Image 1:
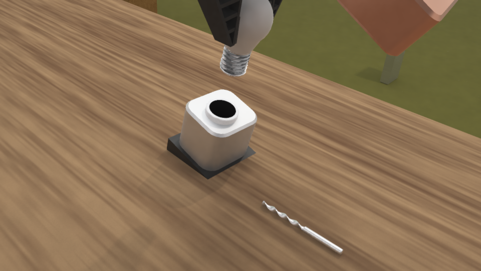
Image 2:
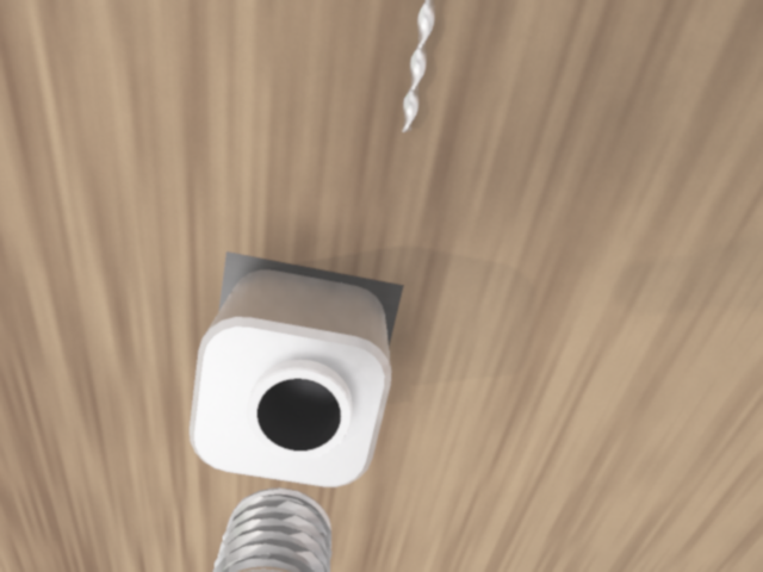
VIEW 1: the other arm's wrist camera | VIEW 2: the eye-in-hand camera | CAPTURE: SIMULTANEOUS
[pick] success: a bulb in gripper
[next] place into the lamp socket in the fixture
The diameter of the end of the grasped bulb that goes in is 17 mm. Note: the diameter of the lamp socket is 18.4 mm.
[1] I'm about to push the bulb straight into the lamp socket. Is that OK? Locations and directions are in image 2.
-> Yes. It's lined up and straight, so slide it straight in.
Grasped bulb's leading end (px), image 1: [232, 69]
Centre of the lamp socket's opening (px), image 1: [222, 108]
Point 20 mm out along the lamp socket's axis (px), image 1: [228, 85]
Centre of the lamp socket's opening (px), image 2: [299, 415]
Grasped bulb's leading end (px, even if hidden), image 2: [280, 527]
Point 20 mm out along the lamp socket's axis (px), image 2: [288, 474]
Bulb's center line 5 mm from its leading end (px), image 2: [276, 551]
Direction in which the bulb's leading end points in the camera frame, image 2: [-0.03, -0.34, 0.94]
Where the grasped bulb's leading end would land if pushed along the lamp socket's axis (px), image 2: [300, 417]
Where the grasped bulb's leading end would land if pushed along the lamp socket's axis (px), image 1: [221, 108]
